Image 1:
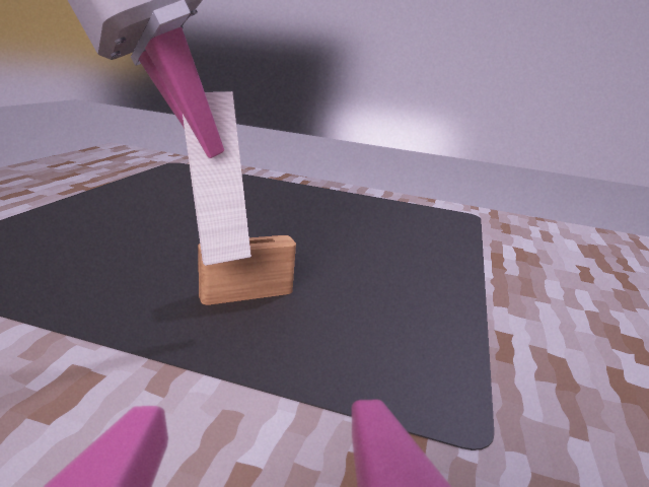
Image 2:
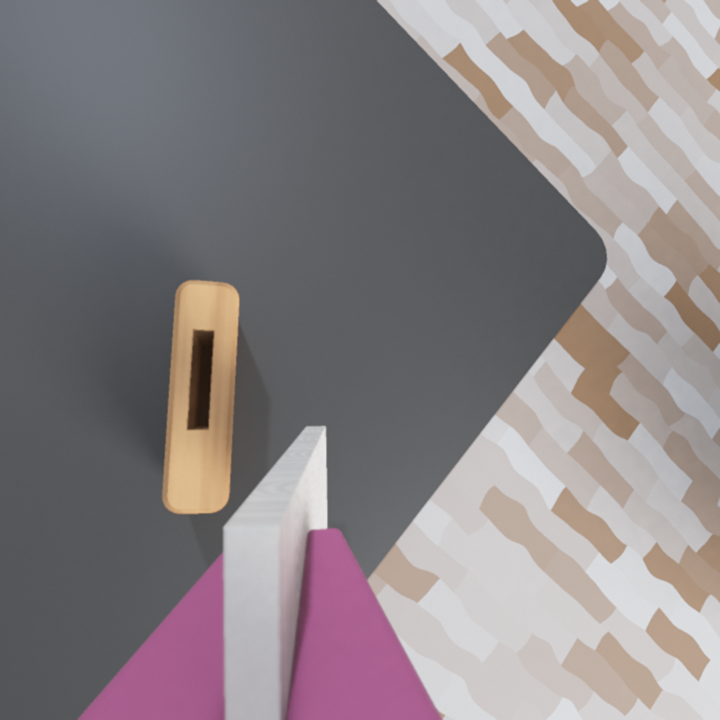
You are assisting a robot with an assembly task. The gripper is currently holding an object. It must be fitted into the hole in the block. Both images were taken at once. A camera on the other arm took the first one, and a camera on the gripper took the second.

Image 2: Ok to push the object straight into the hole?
No. Tilt the object's back end 13 degrees right and 4 degrees up in the image, pivoting on its tip. Roll it 3 degrees clockwise, as seen from its back end. Shift the object 32.3 mm left and 26.8 mm up in the image. Then guide it straight in.
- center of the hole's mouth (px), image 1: (254, 241)
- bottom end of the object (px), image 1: (227, 260)
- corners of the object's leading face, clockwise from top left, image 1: (202, 263), (248, 255), (251, 257), (205, 265)
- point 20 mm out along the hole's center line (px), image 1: (255, 213)
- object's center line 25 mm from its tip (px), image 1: (222, 218)
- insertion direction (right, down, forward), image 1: [-0.09, 0.92, 0.39]
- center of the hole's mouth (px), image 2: (200, 379)
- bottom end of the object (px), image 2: (316, 475)
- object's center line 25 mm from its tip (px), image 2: (309, 497)
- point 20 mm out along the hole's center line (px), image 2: (196, 374)
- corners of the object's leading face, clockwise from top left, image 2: (306, 426), (325, 426), (327, 525), (308, 525)
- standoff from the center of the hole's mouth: 4.1 mm
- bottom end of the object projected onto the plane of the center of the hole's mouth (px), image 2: (314, 473)
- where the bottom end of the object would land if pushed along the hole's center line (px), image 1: (227, 266)
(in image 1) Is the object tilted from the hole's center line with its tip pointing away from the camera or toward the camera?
toward
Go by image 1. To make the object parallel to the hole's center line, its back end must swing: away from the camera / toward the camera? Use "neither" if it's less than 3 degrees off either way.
toward
